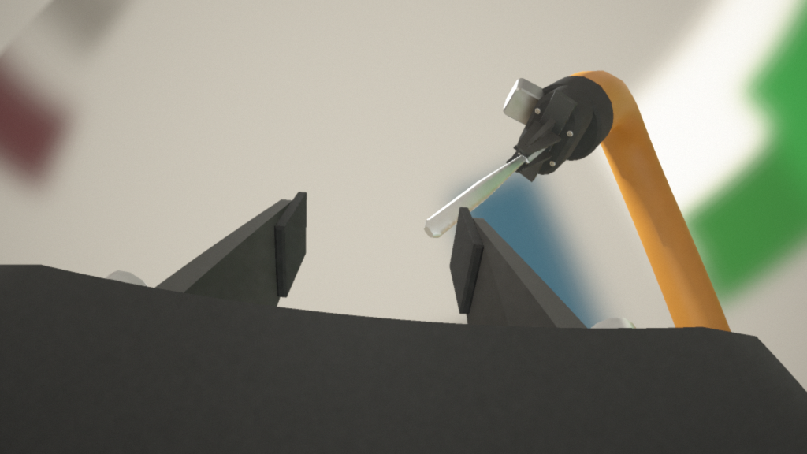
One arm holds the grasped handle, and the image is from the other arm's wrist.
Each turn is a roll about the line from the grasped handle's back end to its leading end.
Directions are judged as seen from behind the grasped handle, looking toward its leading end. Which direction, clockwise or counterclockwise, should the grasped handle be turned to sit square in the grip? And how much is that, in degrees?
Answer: 23° clockwise

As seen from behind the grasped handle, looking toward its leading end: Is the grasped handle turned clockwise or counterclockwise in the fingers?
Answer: Counterclockwise

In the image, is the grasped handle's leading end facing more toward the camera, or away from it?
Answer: Toward
